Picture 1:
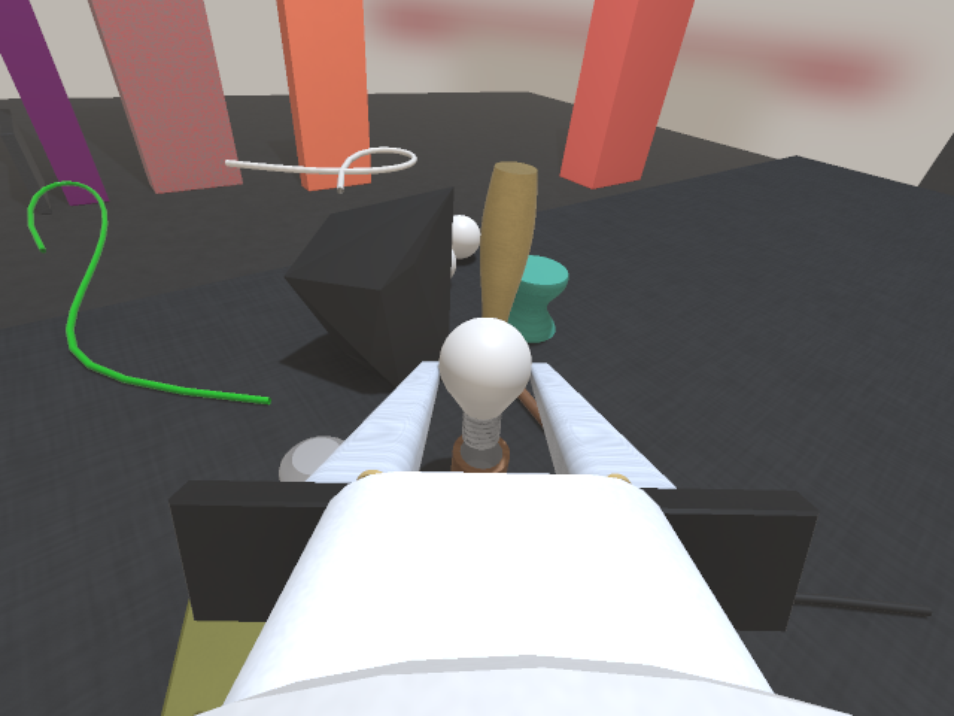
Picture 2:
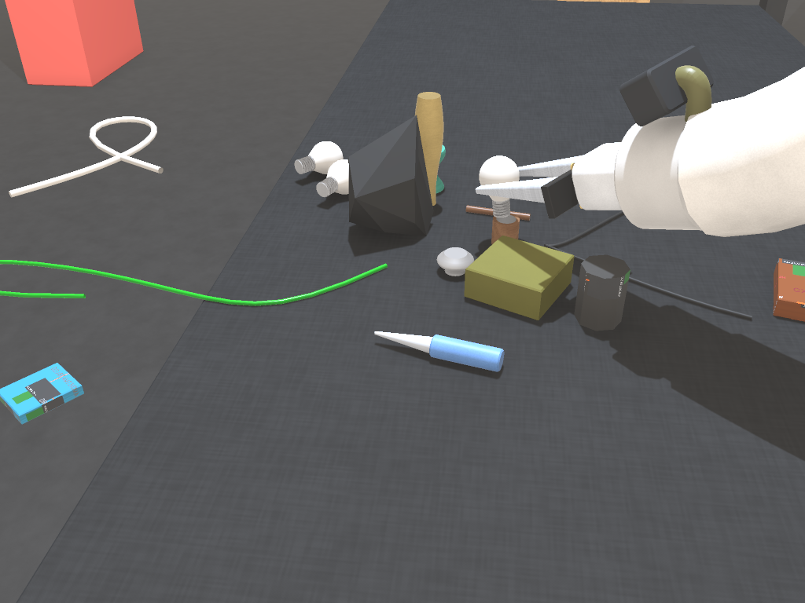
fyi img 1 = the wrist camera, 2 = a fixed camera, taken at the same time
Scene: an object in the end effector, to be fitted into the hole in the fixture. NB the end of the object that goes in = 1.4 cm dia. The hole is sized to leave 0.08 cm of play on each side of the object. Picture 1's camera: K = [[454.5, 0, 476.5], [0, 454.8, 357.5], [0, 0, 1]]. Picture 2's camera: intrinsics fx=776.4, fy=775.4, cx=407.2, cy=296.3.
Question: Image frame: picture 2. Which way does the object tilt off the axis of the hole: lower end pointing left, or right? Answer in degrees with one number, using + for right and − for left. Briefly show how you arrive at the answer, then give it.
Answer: Lower end at [501, 214]
30 mm back along its center line: [499, 178]
If it were straight, that would be at [504, 178]
The difference has a component of 5.0 px left
At about 1.33 px/mm, that's 5.0 / 1.33 = 3.8 mm
Its rear end leans asin(3.8 / 30) = 7° that way, so its lower end points right
So: +7
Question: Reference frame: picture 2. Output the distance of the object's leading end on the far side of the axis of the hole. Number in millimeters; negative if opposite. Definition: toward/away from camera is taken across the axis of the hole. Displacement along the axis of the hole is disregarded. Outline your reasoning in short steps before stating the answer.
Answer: Picture 2: lower end at [501, 214], hole at [506, 219]
Picture 1: lower end at [480, 437], hole at [481, 451]
Let g be the gap along the axis, d the offset away from picture 2's camera, and s the offset to the right in picture 2
s ≈ -3.6 mm
In picture 2 it looks 3.4 mm out along the axis: 0.89 g + 0.46 d = 3.4
In picture 1 it looks -1.1 mm across the axis (right is positive): 0.71 d + 0.71 s = -1.1
Solving: g = 2.8 mm, d = 2.1 mm
So: +2.1
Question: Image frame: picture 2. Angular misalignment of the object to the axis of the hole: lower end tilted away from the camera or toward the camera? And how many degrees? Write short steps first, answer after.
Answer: Lower end at [501, 214]
30 mm back along its center line: [499, 178]
If it were straight, that would be at [504, 178]
The difference has a component of 0.6 px away from the camera
At about 0.55 px/mm, that's 0.6 / 0.55 = 1.1 mm
Its rear end leans asin(1.1 / 30) = 2° that way, so its lower end points toward the camera
So: toward, 2°
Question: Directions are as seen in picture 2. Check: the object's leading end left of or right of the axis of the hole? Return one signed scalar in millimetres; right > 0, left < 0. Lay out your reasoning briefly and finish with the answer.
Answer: Lower end at [501, 214], hole at [506, 219]
Gap along the axis ≈ 2.7 mm
Pushed straight in, it lands at [501, 217]
Its miss has a component of 4.7 px left
Scale that way ≈ 1.29 px/mm
Offset = 4.7 / 1.29 = 3.6 mm
So: -3.6
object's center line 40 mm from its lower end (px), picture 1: [486, 341]
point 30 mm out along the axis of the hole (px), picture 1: [490, 390]
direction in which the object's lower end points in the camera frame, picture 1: [-0.04, 0.86, 0.51]
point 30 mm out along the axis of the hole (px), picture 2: [508, 183]
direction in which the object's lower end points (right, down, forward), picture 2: [0.12, 0.86, 0.50]
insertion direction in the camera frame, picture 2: [0.00, 0.84, 0.55]
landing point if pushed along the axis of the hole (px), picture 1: [479, 442]
